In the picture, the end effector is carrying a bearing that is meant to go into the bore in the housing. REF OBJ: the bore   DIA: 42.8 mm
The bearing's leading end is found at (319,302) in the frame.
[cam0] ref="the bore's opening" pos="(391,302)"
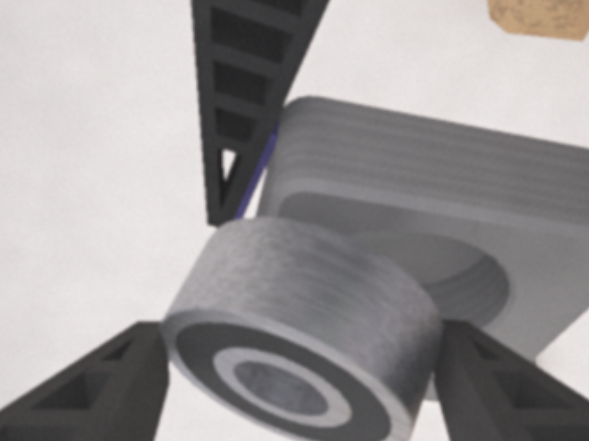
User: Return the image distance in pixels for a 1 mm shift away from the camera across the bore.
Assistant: 2.8
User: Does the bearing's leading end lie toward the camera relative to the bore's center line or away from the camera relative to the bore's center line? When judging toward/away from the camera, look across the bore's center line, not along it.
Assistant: toward
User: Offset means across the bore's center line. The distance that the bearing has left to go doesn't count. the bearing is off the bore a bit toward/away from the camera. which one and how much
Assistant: toward, 14.2 mm
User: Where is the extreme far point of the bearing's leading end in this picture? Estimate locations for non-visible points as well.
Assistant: (323,360)
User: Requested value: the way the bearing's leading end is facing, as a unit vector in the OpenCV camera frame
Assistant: [0.37, -0.78, 0.50]
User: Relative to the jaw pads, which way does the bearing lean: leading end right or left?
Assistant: right
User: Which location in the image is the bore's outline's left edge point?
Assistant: (276,300)
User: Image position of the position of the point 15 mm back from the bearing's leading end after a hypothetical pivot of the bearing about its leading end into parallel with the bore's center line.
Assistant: (315,386)
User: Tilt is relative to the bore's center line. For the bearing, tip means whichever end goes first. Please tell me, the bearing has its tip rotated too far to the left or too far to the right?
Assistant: Too far to the right.
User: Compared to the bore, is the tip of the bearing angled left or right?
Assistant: Right.
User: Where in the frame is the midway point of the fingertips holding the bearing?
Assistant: (301,351)
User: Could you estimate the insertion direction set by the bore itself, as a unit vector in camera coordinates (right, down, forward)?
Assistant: [0.05, -0.84, 0.54]
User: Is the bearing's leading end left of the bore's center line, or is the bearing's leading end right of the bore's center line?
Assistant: left
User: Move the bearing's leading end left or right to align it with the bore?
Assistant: right
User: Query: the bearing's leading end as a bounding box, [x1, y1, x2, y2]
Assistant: [204, 216, 444, 371]
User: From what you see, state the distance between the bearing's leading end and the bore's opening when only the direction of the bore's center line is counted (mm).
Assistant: 8.7 mm
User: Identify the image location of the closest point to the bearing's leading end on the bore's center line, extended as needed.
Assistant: (391,344)
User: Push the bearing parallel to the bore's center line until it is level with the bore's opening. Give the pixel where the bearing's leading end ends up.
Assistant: (321,258)
